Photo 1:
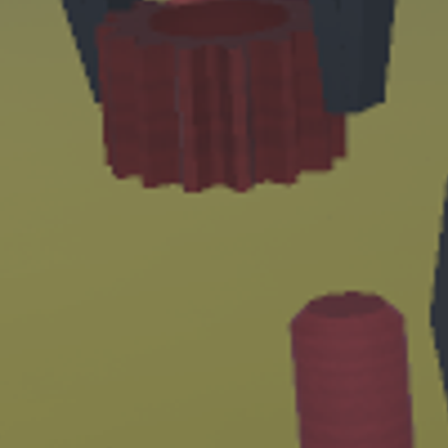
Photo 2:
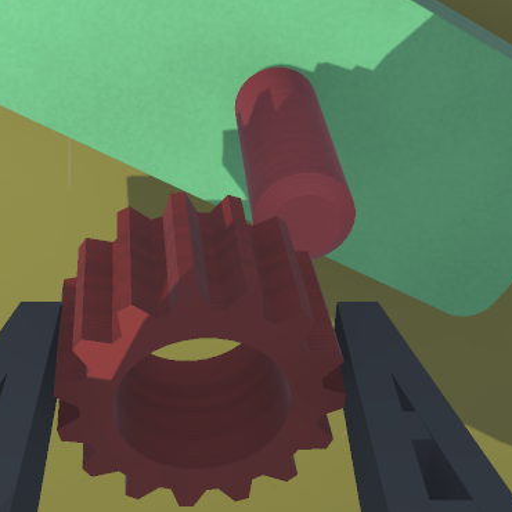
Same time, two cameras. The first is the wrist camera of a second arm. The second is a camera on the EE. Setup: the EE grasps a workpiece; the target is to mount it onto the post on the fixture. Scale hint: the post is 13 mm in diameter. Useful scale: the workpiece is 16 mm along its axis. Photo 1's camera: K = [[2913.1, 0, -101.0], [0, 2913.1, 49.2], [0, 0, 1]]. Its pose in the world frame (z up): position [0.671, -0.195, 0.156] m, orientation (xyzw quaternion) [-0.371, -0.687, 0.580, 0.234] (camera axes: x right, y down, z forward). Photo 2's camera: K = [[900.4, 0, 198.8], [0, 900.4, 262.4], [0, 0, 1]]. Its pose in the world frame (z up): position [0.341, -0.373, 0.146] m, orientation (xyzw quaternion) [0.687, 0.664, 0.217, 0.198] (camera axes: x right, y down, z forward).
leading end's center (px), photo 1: (226, 156)
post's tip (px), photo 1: (345, 304)
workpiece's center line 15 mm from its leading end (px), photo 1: (219, 29)
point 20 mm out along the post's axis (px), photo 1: (332, 133)
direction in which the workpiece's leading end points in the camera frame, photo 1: [0.08, 0.96, 0.25]
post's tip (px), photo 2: (306, 226)
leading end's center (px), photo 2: (190, 302)
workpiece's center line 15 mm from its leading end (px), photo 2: (201, 397)
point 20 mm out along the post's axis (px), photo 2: (331, 326)
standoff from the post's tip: 15.9 mm
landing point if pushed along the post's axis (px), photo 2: (187, 225)
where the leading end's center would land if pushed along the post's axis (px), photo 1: (237, 288)
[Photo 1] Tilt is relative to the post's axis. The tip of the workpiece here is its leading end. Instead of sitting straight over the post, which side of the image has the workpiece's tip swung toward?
Left
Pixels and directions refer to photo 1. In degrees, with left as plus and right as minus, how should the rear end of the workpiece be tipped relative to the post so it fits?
+2°
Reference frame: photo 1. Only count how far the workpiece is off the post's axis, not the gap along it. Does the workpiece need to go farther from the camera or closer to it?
Closer to the camera, by 8.6 mm.
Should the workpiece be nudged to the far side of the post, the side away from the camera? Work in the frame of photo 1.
No
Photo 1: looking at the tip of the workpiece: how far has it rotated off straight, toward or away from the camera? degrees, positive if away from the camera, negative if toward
+2°
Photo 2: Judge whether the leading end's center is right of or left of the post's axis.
left
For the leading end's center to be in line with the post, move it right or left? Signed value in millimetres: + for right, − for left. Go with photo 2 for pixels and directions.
14.5
